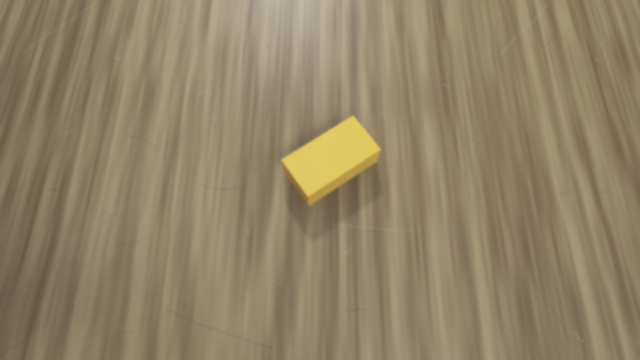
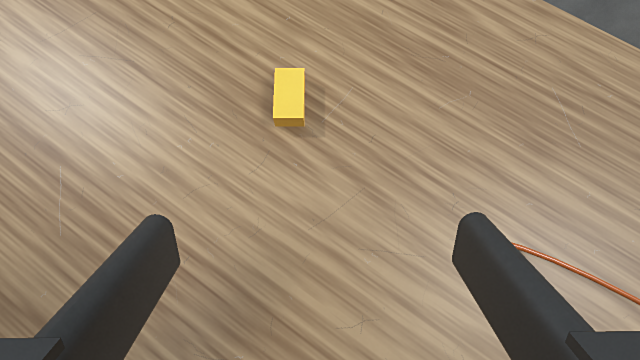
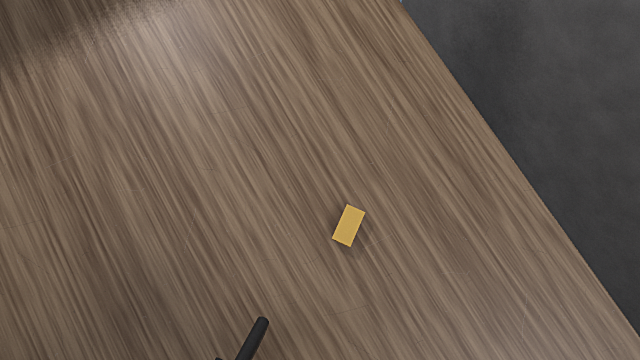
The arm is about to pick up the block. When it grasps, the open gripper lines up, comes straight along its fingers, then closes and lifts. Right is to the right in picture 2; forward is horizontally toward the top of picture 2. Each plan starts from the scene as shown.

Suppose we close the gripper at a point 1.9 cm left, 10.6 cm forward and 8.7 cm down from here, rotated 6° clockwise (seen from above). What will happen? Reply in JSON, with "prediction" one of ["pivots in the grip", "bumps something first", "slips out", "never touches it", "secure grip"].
{"prediction": "secure grip"}

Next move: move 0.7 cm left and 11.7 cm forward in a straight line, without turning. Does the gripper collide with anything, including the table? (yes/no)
no

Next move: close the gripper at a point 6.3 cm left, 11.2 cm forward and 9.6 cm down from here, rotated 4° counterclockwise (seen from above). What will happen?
A finger hits the block on the way in.

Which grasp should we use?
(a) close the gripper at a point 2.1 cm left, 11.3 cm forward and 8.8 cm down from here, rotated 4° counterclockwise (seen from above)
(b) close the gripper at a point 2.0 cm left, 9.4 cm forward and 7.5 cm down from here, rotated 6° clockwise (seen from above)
(a)

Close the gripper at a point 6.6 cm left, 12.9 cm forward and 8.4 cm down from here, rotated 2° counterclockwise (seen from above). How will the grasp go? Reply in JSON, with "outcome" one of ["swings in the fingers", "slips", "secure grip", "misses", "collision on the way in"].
{"outcome": "collision on the way in"}

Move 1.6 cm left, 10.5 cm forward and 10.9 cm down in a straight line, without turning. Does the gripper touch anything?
Yes
